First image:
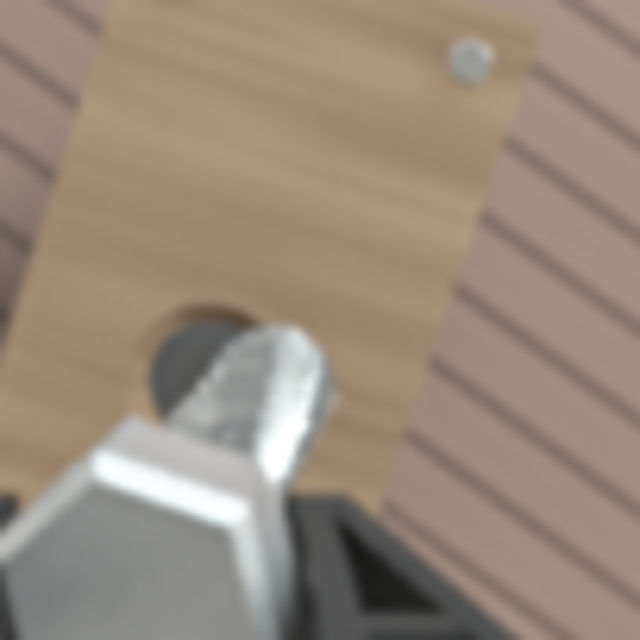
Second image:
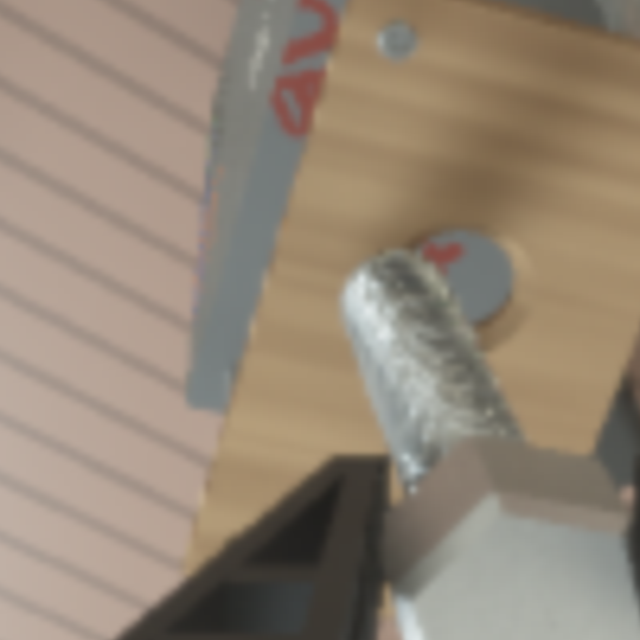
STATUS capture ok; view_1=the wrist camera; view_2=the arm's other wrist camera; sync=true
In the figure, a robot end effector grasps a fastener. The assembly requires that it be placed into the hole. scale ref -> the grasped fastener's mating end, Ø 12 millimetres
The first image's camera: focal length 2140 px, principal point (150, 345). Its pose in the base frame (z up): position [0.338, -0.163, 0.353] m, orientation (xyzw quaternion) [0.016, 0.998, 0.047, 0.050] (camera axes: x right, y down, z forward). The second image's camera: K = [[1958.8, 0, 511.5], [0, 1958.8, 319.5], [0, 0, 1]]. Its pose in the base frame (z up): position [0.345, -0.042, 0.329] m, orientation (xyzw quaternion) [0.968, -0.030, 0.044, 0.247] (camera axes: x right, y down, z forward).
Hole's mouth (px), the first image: (206, 385)
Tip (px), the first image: (275, 384)
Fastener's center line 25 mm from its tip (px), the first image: (233, 449)
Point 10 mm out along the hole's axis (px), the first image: (199, 397)
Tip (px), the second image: (396, 301)
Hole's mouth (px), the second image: (459, 291)
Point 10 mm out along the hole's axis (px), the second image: (467, 336)
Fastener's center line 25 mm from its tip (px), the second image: (435, 395)
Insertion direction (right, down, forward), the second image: [-0.10, -0.47, 0.87]
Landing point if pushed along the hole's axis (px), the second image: (395, 296)
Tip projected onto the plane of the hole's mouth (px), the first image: (276, 382)
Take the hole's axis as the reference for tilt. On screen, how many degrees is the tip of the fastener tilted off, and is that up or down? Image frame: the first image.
7°, up
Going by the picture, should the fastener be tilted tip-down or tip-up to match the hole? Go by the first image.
tip-down
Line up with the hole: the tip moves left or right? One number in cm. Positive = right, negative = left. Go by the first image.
-0.68
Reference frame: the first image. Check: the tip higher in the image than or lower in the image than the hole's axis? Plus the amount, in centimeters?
0.03 cm higher
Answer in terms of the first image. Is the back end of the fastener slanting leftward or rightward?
It slants leftward.
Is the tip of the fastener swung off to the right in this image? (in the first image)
Yes.
